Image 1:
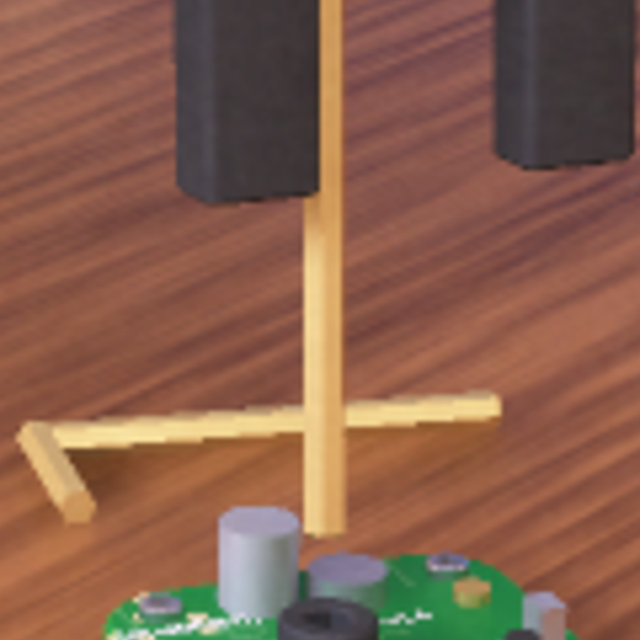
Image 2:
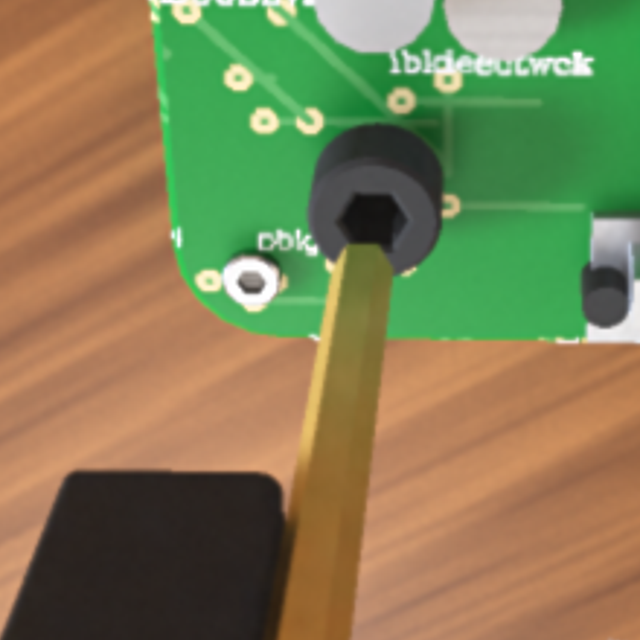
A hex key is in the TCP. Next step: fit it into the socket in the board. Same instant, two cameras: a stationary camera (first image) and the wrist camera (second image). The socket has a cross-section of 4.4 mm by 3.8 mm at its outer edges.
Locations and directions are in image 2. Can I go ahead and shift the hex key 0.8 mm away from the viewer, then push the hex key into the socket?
Not yet. Tilt the hex key's tail end 6 degrees away from the viewer, pivoting on its tip. Then make that move, and guide it straight in.
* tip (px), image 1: x=325, y=532
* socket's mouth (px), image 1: x=328, y=616
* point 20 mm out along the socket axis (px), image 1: x=337, y=399
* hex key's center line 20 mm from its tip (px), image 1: x=324, y=303
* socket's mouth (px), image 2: x=374, y=221
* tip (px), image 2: x=363, y=267
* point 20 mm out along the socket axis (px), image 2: x=355, y=389
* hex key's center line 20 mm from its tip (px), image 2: x=340, y=418
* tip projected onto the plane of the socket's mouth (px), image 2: x=370, y=210
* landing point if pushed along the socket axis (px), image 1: x=321, y=613

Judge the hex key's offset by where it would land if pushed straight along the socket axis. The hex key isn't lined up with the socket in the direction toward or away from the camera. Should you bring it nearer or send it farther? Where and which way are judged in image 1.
Nearer

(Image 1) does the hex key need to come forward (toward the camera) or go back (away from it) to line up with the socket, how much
forward, 0.7 mm
